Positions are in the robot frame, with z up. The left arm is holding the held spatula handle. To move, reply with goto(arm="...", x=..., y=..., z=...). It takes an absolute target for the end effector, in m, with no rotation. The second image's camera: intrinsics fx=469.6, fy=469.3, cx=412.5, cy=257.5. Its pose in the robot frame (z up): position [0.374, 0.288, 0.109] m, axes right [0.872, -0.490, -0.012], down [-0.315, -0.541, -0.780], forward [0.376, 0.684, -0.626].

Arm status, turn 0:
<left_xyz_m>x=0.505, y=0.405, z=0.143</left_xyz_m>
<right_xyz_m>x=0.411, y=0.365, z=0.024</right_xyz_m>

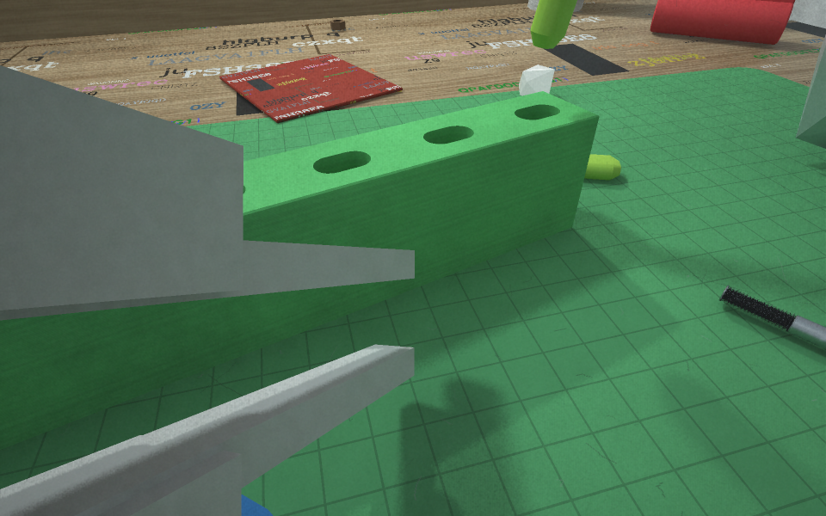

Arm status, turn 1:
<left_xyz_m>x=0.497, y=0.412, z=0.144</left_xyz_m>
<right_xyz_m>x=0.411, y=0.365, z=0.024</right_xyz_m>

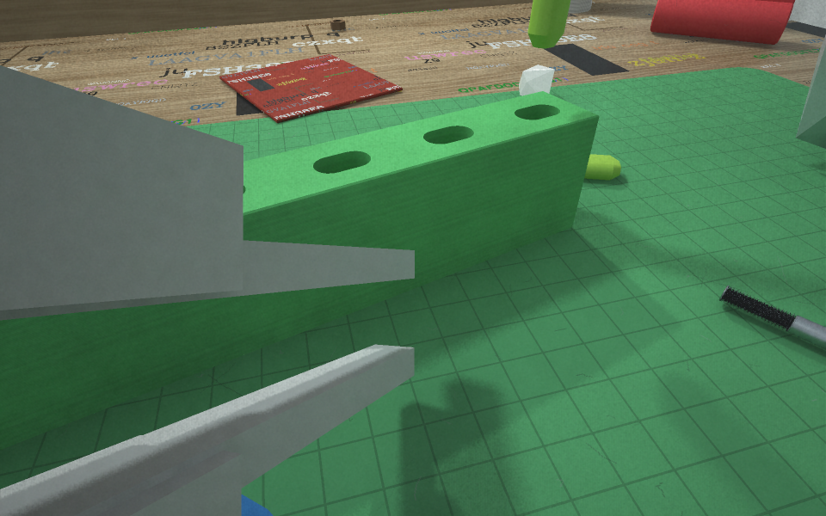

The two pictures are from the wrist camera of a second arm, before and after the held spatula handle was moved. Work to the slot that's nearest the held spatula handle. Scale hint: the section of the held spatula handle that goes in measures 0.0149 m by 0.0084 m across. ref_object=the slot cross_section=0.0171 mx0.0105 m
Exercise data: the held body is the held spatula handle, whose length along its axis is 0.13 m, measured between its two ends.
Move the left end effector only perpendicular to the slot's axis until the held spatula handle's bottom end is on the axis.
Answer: goto(arm="left", x=0.497, y=0.410, z=0.144)
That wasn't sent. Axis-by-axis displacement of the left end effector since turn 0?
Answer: x=-0.008, y=0.007, z=0.001
